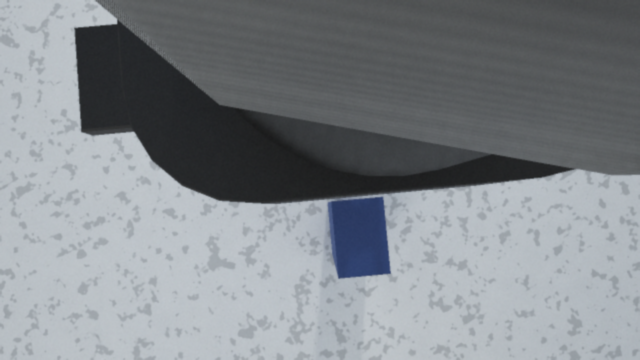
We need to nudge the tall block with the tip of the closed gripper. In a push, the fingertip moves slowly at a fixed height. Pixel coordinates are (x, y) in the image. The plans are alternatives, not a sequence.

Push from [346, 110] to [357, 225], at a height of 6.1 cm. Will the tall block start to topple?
Yes.

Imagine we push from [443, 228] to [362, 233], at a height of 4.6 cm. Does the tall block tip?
Yes
